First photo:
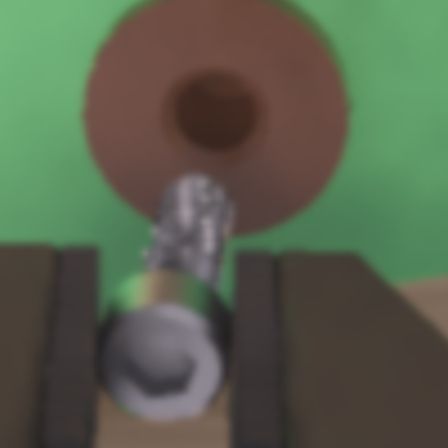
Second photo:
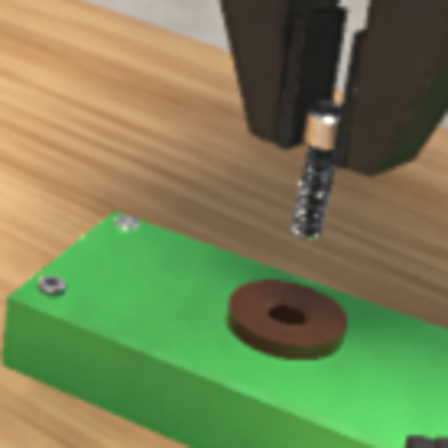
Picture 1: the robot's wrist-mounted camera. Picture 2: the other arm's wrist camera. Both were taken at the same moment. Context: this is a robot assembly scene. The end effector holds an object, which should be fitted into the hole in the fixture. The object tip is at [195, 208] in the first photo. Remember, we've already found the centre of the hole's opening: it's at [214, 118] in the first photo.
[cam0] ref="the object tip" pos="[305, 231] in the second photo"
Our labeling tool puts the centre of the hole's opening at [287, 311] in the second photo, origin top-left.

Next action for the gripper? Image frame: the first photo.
It's lined up and straight, so guide it straight in.

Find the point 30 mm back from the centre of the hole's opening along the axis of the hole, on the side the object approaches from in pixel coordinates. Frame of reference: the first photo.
[172, 314]

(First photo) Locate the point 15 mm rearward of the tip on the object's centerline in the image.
[171, 316]

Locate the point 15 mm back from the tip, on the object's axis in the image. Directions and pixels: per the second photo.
[324, 147]

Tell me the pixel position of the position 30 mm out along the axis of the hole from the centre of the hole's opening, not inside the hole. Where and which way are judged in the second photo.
[324, 148]

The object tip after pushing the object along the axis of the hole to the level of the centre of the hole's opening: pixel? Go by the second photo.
[287, 311]

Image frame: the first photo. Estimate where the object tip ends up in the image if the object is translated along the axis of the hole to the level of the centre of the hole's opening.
[215, 118]
